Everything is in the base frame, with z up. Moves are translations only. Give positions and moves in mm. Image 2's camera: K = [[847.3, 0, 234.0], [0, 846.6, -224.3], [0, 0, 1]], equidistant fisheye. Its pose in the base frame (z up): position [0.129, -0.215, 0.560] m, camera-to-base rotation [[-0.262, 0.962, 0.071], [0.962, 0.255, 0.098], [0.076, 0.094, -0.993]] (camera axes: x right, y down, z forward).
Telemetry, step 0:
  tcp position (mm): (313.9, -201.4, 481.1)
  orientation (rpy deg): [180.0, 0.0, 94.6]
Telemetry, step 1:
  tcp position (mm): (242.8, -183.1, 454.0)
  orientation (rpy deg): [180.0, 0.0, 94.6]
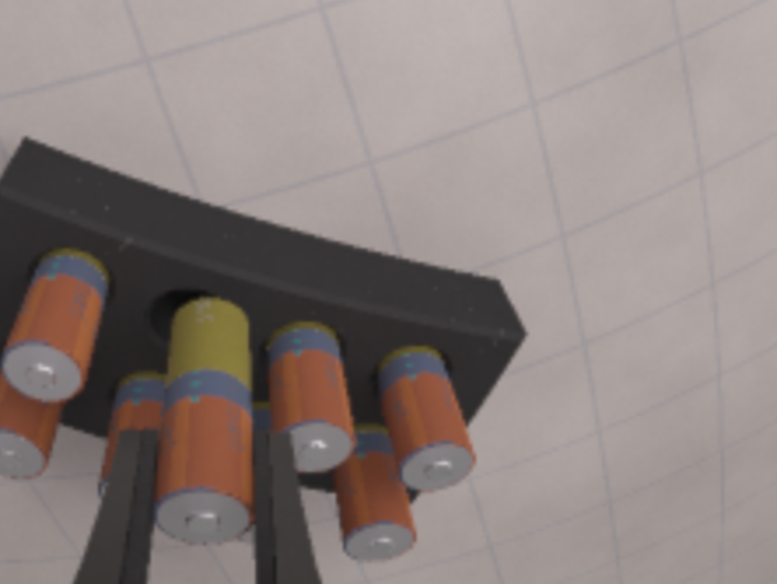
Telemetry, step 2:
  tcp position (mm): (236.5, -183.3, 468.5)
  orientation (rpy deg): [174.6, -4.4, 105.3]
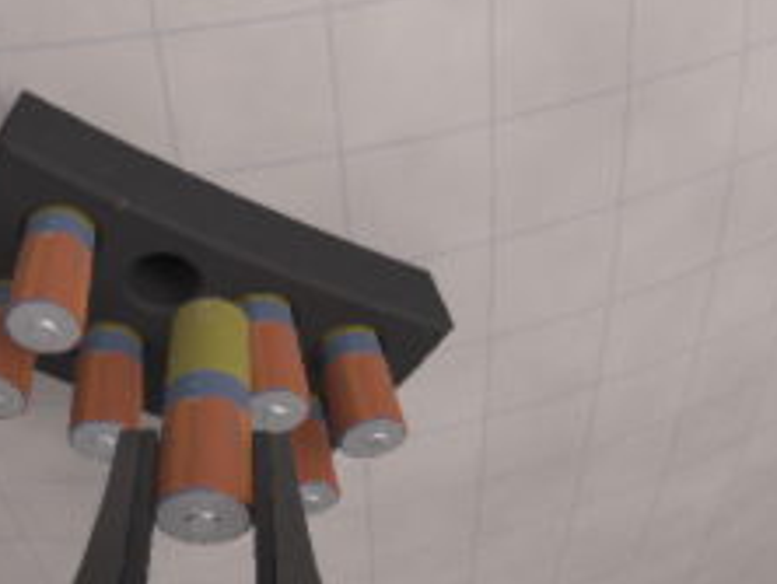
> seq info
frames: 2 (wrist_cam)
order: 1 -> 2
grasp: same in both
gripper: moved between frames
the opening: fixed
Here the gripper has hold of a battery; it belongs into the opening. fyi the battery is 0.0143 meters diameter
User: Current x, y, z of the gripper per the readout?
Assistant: (236.5, -183.3, 468.5)
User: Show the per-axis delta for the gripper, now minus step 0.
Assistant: (-77.4, 18.1, -12.6)
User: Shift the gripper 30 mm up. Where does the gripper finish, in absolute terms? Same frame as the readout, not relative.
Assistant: (236.5, -183.3, 498.5)
